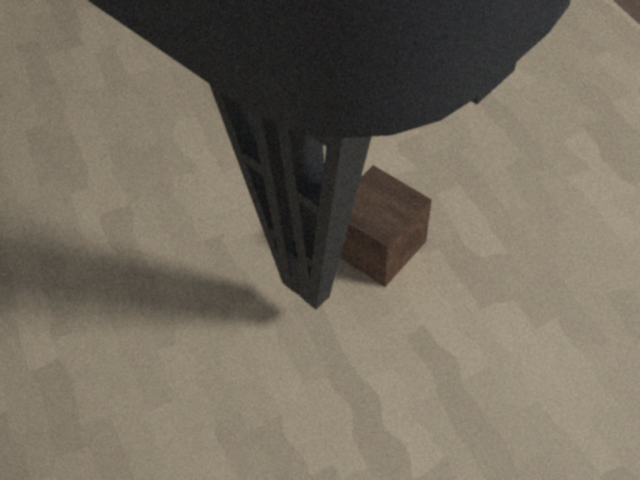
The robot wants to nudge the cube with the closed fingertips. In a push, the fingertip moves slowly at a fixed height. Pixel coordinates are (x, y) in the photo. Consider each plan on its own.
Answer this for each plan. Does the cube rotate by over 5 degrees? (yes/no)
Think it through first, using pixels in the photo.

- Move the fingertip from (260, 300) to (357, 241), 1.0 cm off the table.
Center of mass: (378, 226)
The line of the push goes through the center of mass.
That leaves almost no lever to turn it.
Answer: no

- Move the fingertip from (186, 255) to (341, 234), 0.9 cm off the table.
Center of mass: (378, 226)
The line of the push goes through the center of mass.
That leaves almost no lever to turn it.
Answer: no
